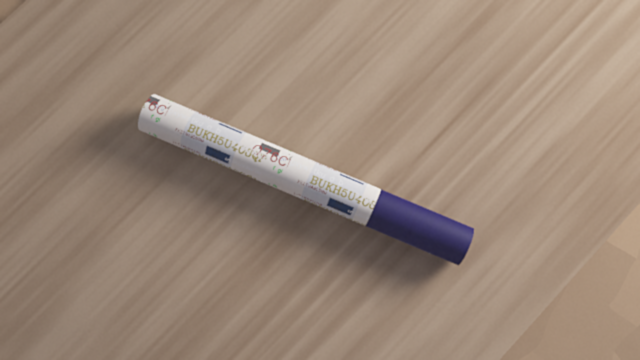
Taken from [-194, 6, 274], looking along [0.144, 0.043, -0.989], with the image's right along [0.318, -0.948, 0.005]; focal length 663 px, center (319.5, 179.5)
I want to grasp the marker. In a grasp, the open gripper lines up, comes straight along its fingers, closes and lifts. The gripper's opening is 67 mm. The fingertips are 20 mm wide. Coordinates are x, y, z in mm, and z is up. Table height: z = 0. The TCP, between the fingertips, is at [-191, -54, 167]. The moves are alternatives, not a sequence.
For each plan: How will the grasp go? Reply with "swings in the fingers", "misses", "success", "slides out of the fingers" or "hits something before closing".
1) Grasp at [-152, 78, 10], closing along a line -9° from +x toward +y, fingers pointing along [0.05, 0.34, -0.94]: success
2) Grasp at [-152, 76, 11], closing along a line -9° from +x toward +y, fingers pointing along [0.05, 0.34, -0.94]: success
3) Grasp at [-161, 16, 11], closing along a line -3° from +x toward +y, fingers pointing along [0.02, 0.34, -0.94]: success
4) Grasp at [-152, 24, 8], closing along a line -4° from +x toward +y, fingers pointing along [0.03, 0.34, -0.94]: success
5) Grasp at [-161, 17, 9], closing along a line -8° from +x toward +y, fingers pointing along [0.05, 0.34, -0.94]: success
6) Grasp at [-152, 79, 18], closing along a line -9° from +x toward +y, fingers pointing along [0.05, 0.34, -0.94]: slides out of the fingers
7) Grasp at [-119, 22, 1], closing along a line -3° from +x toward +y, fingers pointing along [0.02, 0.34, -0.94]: hits something before closing
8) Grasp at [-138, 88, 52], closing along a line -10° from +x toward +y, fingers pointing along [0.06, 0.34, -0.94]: misses
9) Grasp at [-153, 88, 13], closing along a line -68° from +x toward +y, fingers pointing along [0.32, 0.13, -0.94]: hits something before closing
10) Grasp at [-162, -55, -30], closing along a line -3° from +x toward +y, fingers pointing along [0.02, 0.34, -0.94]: hits something before closing
